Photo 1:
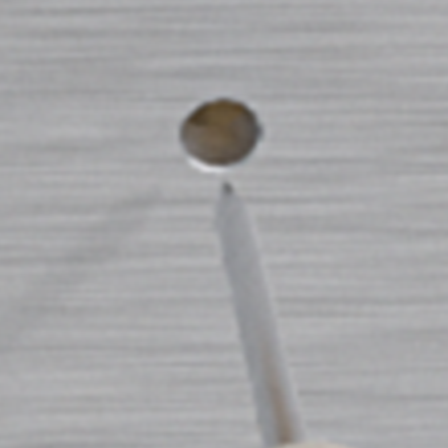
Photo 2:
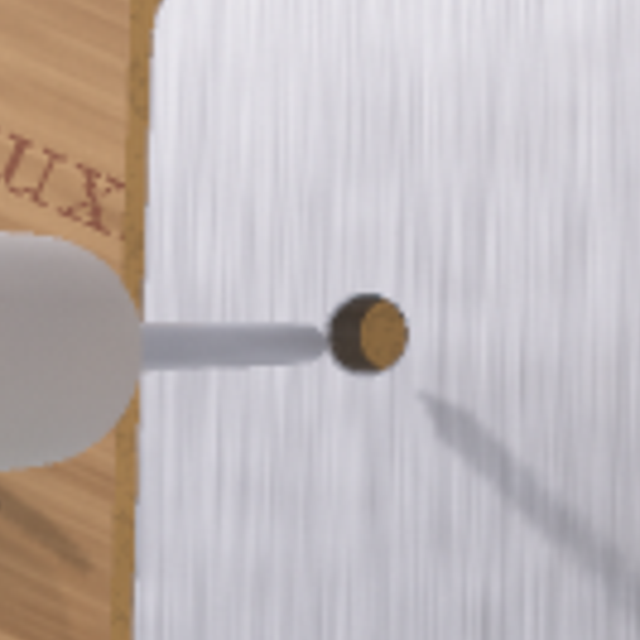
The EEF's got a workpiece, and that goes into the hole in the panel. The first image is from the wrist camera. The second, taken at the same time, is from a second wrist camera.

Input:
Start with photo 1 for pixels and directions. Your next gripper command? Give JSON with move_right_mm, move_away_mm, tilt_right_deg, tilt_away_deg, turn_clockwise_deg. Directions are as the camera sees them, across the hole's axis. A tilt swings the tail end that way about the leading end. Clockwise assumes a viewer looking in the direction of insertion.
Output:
{"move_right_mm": 0.5, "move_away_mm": 0.1, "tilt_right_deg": 0, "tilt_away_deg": 0, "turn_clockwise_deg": 0}
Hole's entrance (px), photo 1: (221, 135)
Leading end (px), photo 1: (224, 182)
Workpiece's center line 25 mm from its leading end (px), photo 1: (276, 405)
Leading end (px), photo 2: (330, 343)
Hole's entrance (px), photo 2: (366, 335)
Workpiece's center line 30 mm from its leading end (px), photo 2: (91, 348)
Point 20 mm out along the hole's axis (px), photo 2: (235, 336)
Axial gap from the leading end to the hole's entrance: 6.2 mm
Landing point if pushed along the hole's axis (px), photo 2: (366, 342)
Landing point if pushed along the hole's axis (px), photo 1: (213, 136)
